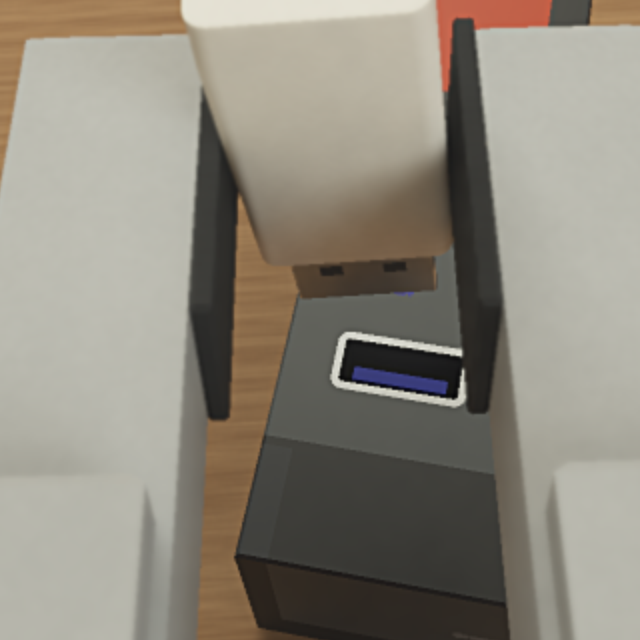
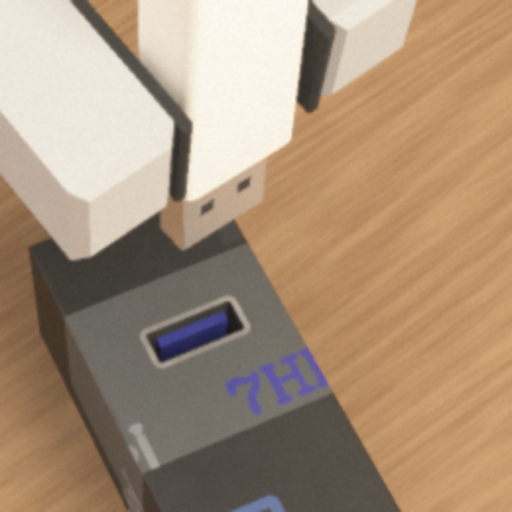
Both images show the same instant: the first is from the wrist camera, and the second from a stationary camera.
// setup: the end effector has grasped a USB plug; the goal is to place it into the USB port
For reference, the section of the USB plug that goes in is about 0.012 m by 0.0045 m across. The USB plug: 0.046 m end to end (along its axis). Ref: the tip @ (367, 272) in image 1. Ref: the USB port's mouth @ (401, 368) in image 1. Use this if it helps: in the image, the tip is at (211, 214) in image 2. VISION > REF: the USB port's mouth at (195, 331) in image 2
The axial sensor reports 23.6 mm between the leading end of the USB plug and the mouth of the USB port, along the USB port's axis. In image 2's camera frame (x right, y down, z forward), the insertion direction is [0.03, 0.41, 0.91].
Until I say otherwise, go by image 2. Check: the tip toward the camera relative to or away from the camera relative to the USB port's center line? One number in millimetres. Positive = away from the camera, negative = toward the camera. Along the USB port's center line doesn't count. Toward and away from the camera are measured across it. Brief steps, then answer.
Image 2: tip at (211, 214), USB port at (195, 331)
Image 1: tip at (367, 272), USB port at (401, 368)
Let g be the gap along the axis, d the offset away from image 2's camera, and s the offset to the right in image 2
s ≈ 1.2 mm
In image 2 it looks 13.8 mm out along the axis: 0.48 g + 0.88 d - 0.01 s = 13.8
In image 1 it looks 8.3 mm out along the axis: 0.41 g - 0.7 d + 0.58 s = 8.3
Solving: g = 23.5 mm, d = 2.9 mm
Answer: +2.9

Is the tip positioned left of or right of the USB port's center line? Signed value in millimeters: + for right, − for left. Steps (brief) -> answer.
Tip at (211, 214), USB port at (195, 331)
Gap along the axis ≈ 23.6 mm
Pushed straight in, it lands at (205, 313)
Its miss has a component of 9.0 px right
Scale that way ≈ 7.7 px/mm
Offset = 9.0 / 7.7 = 1.2 mm
Answer: +1.2

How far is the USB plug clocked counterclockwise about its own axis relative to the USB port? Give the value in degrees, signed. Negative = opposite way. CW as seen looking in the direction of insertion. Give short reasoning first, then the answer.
Across its tip, its midline runs from (170, 239) to (251, 189)
Matched to the USB port, that would run from (164, 231) to (257, 197)
So it's rolled about 12° counterclockwise
Answer: +12

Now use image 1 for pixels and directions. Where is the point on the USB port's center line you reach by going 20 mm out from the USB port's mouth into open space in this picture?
(398, 276)

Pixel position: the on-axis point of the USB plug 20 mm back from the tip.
(346, 163)

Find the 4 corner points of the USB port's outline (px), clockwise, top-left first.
(346, 337), (464, 357), (457, 400), (337, 380)

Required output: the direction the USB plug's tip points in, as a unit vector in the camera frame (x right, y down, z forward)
[0.08, 0.54, 0.84]

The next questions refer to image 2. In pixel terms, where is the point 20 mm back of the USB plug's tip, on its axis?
(218, 98)

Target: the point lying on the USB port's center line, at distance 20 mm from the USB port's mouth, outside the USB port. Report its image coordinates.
(199, 251)

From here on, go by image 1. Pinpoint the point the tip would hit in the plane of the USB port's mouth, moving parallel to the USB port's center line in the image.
(374, 382)
